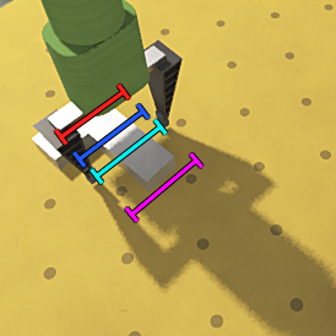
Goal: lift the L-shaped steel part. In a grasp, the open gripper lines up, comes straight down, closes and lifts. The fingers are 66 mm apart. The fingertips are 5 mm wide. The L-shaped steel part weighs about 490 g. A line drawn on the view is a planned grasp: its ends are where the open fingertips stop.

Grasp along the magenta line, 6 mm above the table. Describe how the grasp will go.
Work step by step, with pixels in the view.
Open fingertips: (131, 214) and (196, 160)
Way in: clear.
Between the pads: nothing. They close 6 mm to the side of it.
Answer: The fingers miss it, and close on air.
